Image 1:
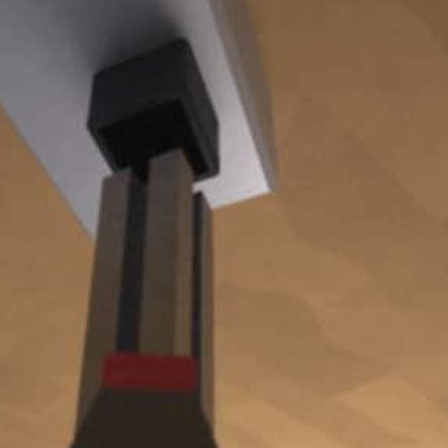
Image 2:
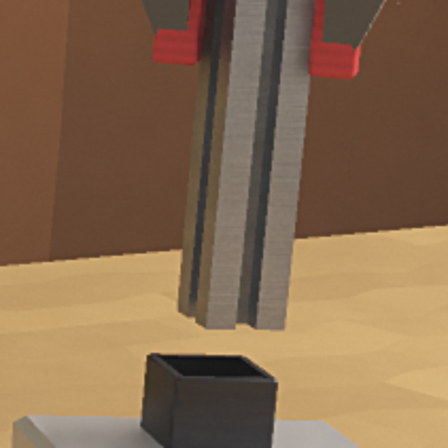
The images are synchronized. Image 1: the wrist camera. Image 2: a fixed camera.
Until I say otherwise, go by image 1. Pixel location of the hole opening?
[155, 151]
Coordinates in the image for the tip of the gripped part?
[159, 195]
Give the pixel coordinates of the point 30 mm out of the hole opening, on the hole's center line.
[148, 276]
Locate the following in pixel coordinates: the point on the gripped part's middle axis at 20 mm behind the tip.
[155, 280]
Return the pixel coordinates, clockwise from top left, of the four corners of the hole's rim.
[96, 129], [179, 97], [210, 171], [134, 196]
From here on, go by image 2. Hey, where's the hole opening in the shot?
[211, 366]
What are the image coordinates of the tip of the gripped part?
[230, 320]
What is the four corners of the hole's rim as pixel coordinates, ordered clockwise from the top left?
[156, 355], [239, 356], [268, 377], [183, 376]
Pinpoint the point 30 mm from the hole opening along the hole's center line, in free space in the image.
[226, 205]
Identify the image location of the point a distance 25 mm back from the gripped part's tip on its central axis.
[242, 185]
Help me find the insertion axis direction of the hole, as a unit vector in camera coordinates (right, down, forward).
[-0.06, 0.98, 0.19]
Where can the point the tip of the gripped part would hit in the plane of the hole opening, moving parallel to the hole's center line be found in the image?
[225, 366]
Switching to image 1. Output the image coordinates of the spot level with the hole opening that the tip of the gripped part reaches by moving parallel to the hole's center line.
[161, 162]
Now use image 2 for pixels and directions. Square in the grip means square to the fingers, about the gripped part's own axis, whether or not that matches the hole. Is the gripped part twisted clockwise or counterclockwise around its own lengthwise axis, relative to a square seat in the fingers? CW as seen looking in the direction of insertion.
counterclockwise
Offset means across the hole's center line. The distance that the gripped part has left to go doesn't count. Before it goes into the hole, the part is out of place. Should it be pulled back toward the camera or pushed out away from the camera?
Pulled back
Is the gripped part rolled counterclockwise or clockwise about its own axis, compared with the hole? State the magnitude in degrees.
counterclockwise, 2.8 degrees
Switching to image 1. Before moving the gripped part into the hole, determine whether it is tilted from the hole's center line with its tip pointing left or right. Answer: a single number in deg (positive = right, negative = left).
0.0
